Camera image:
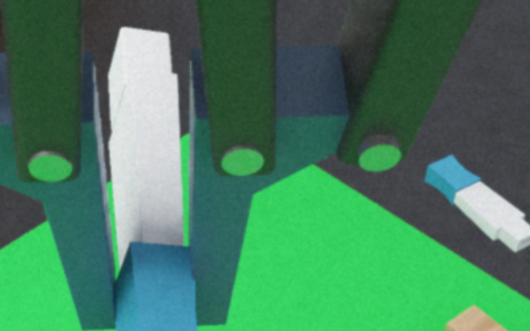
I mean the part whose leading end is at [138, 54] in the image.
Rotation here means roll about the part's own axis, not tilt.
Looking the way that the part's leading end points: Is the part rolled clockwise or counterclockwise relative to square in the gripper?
Clockwise
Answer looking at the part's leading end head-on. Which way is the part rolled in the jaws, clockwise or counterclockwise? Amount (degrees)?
Counterclockwise, 14 deg
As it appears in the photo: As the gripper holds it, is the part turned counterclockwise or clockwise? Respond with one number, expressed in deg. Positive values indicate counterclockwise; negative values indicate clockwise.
-14
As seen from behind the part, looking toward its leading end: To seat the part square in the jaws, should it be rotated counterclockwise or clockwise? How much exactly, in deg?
Counterclockwise, 14 deg
